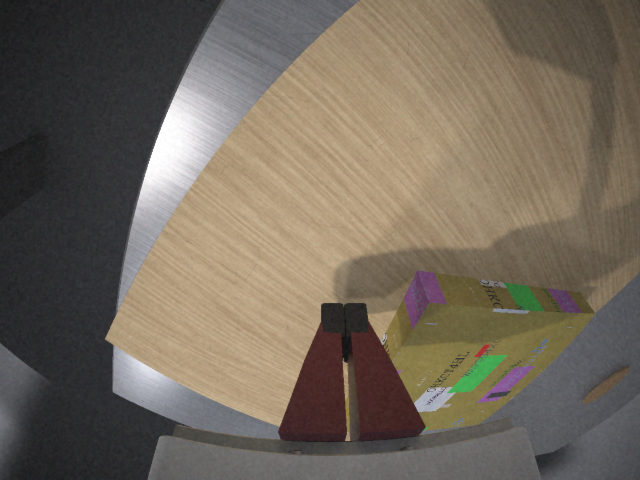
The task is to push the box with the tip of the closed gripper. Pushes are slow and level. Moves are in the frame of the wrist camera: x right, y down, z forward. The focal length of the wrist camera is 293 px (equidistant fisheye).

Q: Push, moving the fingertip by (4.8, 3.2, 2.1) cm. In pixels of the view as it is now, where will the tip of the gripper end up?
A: (421, 358)

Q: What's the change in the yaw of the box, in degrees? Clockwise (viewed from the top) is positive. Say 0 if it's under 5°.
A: 0

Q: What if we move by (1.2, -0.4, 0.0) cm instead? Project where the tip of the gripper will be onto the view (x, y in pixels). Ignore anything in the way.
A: (368, 307)
